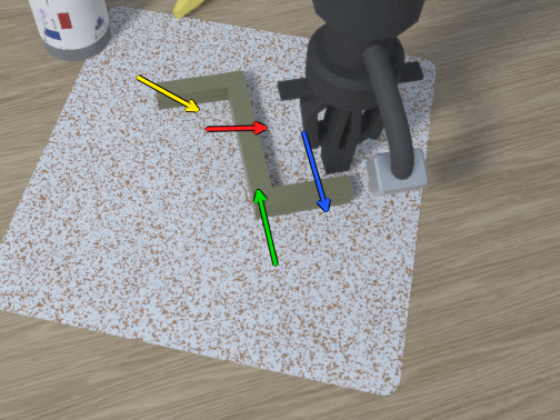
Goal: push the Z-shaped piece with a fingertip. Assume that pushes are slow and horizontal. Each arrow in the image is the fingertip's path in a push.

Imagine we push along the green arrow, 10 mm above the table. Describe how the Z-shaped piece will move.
It slides along with almost no turn.
